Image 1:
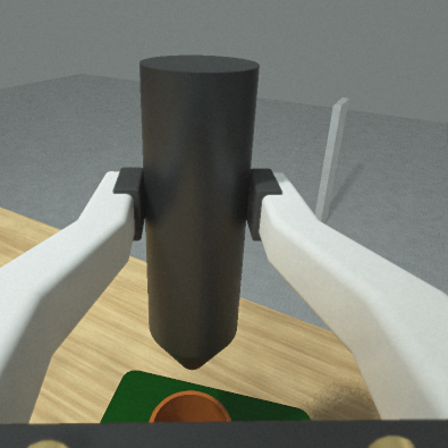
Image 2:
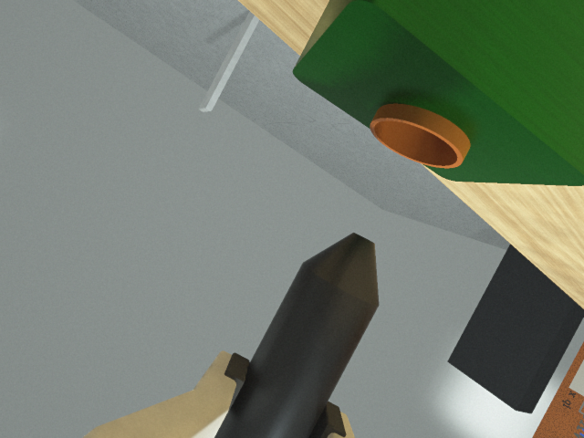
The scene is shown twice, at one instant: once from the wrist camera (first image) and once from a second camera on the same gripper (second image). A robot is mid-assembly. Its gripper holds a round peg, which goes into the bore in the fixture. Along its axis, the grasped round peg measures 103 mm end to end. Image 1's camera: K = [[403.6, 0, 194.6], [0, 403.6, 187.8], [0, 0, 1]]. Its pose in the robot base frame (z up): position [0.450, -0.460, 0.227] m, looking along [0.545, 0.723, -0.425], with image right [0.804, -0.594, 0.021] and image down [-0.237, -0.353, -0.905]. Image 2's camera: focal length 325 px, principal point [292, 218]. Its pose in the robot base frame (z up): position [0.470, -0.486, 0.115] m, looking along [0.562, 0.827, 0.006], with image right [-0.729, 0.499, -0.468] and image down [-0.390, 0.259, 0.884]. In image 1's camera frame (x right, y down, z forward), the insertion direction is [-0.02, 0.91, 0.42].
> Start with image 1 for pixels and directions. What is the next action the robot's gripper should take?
It's lined up and straight, so push it straight in.
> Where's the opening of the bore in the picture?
[190, 428]
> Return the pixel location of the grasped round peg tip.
[192, 360]
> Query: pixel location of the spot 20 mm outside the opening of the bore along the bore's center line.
[191, 393]
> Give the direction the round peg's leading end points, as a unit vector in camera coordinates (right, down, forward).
[-0.02, 0.91, 0.42]
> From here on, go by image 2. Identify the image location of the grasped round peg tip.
[363, 237]
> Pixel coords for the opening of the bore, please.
[413, 144]
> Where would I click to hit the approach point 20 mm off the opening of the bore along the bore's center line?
[386, 194]
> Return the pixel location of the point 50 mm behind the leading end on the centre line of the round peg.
[297, 362]
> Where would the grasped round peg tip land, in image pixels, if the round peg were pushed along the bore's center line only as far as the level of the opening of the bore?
[413, 144]
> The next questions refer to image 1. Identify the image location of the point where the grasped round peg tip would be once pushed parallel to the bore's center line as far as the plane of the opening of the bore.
[190, 428]
